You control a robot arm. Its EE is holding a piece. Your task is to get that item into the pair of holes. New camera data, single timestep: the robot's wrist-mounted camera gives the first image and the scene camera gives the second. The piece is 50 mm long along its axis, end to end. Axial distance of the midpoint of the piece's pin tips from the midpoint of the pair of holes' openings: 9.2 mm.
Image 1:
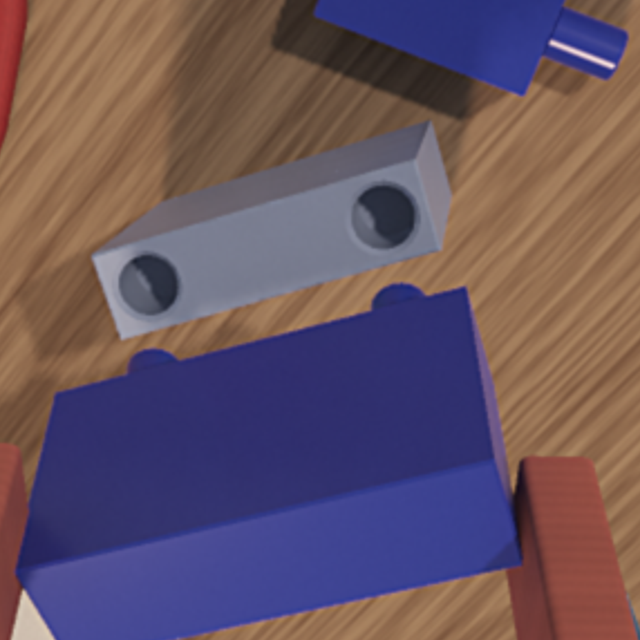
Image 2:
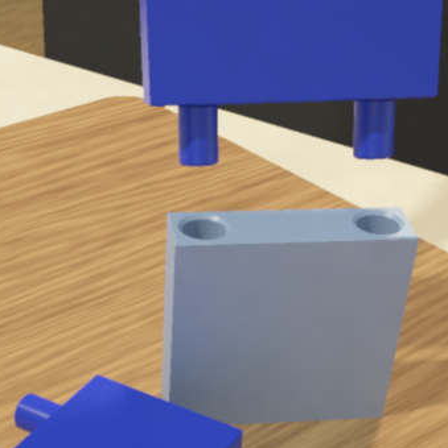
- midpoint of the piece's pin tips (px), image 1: [274, 338]
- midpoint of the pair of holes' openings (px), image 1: [262, 253]
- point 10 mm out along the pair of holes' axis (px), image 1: [251, 267]
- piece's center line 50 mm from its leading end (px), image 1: [266, 569]
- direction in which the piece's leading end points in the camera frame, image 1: [0.02, -0.63, 0.77]
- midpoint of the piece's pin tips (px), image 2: [286, 161]
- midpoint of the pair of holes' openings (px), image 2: [292, 224]
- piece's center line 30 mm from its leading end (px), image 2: [287, 11]
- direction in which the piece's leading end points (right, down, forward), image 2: [0.03, 0.93, 0.37]
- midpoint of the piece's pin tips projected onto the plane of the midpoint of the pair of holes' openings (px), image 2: [282, 200]
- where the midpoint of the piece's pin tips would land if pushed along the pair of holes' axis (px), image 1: [283, 322]

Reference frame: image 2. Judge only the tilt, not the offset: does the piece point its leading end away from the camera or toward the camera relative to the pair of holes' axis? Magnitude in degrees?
toward, 19°

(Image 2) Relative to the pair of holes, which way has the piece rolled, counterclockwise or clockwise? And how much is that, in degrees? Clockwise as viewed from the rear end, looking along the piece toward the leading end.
clockwise, 1°

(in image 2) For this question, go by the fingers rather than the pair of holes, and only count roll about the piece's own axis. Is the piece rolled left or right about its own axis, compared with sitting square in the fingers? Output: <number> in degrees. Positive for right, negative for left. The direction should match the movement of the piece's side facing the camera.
19

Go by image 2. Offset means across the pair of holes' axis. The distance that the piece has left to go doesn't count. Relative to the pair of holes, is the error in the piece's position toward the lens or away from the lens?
Away from the lens

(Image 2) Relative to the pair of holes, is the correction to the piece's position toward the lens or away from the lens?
Toward the lens
